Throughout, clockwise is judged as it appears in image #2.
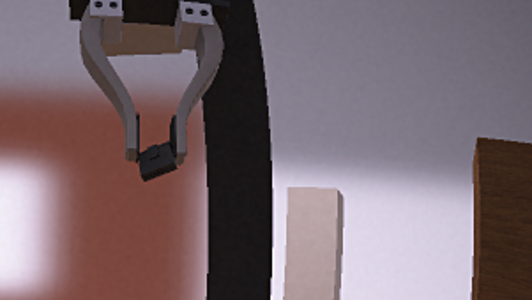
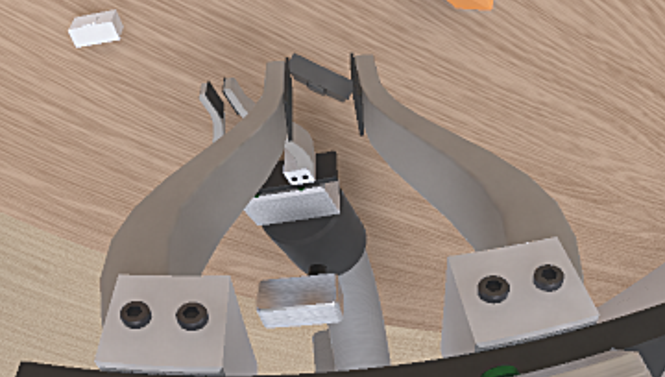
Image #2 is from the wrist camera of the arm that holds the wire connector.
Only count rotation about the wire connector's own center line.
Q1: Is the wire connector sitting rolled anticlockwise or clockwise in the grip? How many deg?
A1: Clockwise, 30°

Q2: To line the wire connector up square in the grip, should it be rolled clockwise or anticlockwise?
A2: Anticlockwise
